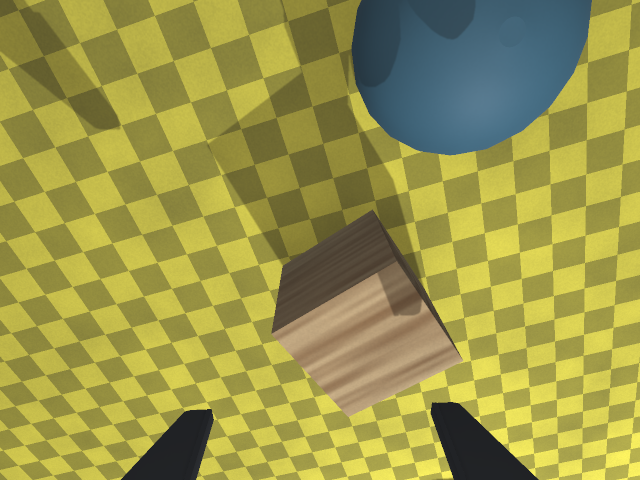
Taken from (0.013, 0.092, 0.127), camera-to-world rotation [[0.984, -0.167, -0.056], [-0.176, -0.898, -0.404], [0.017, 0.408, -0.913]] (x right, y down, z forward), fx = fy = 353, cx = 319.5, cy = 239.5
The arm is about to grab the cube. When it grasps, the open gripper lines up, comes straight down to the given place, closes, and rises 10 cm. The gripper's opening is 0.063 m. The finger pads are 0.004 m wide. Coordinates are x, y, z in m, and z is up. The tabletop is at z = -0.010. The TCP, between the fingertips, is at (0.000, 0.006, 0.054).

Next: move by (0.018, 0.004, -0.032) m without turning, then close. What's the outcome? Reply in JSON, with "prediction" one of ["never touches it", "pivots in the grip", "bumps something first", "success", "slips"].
{"prediction": "success"}

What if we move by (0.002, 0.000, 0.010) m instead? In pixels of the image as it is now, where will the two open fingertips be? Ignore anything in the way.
(212, 444) and (451, 437)

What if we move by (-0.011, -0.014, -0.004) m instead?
(195, 437) and (393, 431)

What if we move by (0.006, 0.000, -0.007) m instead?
(239, 390) and (443, 384)

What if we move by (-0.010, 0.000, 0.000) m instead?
(179, 418) and (396, 412)

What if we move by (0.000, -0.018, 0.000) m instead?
(230, 453) and (433, 447)

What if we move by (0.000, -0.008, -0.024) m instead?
(237, 372) and (411, 367)
